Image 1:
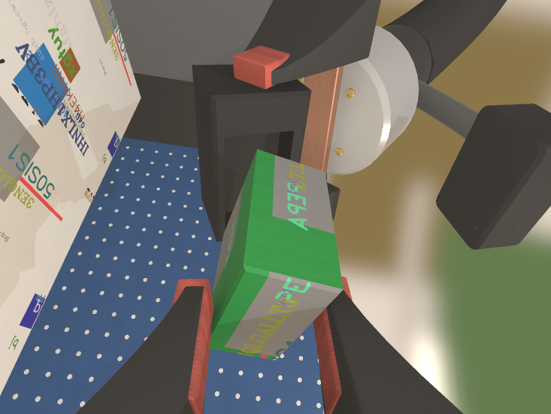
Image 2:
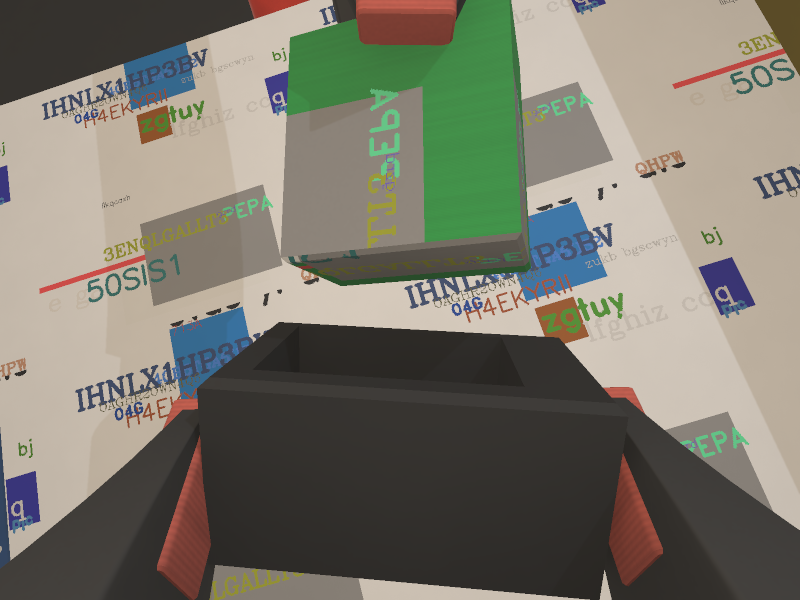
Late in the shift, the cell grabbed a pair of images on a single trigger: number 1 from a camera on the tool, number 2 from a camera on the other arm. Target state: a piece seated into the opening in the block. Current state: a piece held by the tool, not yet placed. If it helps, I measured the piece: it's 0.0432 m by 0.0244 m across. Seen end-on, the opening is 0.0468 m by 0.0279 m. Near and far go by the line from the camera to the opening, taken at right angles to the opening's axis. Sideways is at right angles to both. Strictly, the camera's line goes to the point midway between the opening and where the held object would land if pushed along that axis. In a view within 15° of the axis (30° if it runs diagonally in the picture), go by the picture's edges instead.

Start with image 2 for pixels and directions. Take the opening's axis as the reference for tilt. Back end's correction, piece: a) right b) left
a
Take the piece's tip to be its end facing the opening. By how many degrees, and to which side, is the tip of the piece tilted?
2° to the right
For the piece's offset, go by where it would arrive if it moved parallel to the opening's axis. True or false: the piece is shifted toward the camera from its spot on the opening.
False
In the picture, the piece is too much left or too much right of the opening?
Too much right
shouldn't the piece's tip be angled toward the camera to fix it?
no
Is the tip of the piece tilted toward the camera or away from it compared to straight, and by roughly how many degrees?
Toward the camera, 23°
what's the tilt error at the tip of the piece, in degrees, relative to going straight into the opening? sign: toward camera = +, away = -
+23°
